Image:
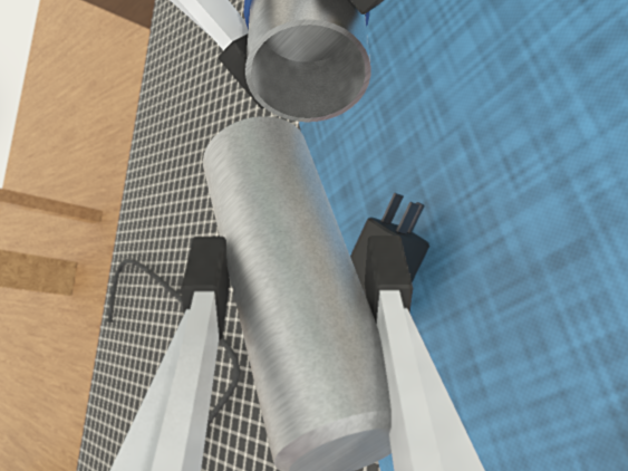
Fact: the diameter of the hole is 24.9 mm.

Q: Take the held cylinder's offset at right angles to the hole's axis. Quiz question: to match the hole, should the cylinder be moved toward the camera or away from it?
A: Toward it
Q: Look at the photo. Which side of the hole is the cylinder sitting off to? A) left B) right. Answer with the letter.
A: A
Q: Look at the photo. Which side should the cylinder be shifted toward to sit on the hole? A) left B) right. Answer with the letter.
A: B
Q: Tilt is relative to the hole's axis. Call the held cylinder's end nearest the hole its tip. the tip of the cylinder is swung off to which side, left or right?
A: left
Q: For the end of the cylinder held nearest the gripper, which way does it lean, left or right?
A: right
